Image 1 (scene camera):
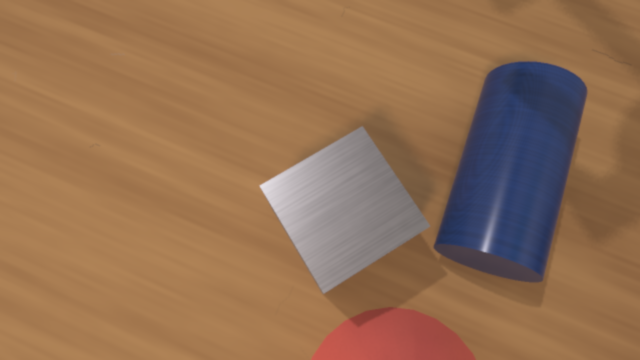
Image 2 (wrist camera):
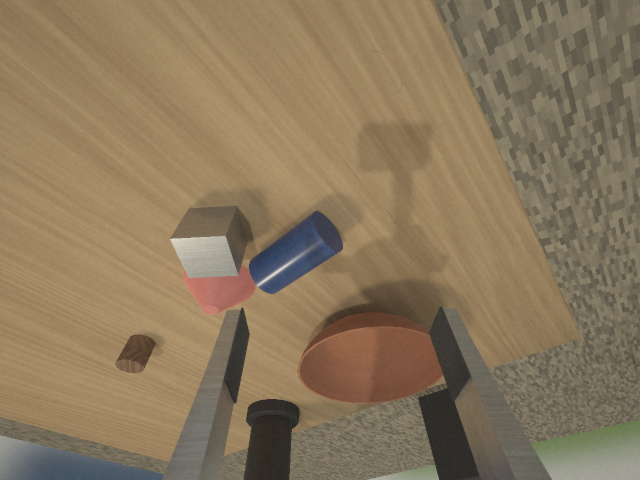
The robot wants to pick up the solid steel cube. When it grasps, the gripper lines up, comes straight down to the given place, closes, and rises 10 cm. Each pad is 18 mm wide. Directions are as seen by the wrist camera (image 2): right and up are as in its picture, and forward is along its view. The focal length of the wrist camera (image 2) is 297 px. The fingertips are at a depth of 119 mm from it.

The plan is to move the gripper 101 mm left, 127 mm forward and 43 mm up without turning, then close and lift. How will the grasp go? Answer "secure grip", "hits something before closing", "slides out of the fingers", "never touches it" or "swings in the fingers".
secure grip

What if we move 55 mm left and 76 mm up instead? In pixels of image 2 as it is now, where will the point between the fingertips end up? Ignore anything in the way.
(202, 130)

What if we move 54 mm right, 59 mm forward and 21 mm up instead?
(423, 258)

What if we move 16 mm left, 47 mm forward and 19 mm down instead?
(306, 331)

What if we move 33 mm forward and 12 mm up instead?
(336, 280)

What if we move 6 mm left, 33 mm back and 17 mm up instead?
(326, 294)

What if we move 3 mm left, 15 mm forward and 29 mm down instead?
(332, 375)

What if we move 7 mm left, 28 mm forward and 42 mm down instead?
(323, 389)

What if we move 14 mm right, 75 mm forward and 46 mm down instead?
(354, 360)
